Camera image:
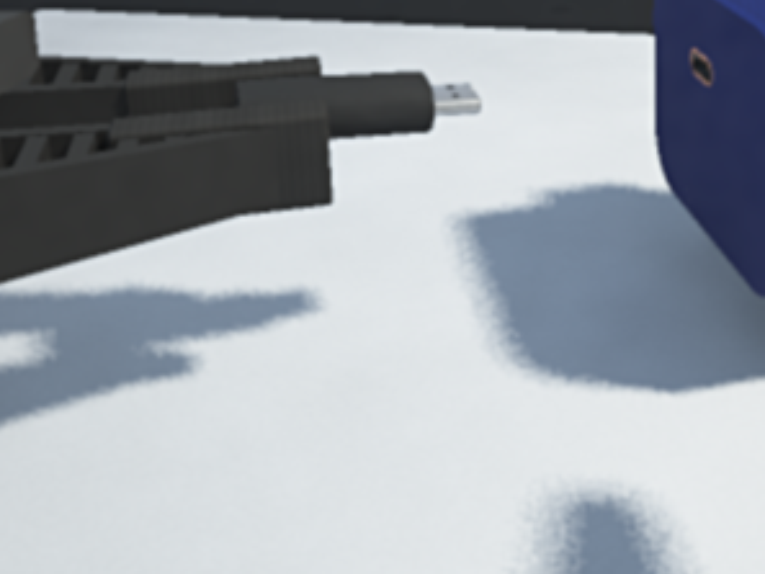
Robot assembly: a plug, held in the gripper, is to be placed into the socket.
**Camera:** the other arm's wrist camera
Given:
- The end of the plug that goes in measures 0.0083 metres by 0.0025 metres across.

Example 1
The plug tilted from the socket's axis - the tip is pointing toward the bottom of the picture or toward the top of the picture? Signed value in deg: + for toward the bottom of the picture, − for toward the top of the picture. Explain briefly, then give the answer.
Tip at [475, 98]
20 mm back along its center line: [334, 106]
If it were straight, that would be at [333, 111]
The difference has a component of 5.1 px toward the top of the picture
At about 7.19 px/mm, that's 5.1 / 7.19 = 0.7 mm
Its tail end leans asin(0.7 / 20) = 2° that way, so its tip points toward the bottom of the picture
=> 2
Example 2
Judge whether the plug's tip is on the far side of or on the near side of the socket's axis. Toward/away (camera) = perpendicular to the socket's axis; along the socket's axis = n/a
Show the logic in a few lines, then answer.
Tip at [475, 98], socket at [701, 67]
Gap along the axis ≈ 33.4 mm
Pushed straight in, it lands at [694, 76]
Its miss has a component of 8.3 px to the far side
Scale that way ≈ 2.1 px/mm
Offset = 8.3 / 2.1 = 4.0 mm
=> Far side
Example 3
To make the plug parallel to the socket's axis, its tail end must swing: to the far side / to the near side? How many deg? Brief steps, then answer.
If it were straight, the plug would be seen about 82° from end-on
It's seen about 77° from end-on
Its tail end leans 82 - 77 = 5° to the near side, so its tip points to the far side
=> 5 degrees to the far side
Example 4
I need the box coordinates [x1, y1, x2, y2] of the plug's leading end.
[469, 82, 482, 113]
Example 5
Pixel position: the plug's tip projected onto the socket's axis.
[478, 88]
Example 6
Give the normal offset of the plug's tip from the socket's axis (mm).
4.1
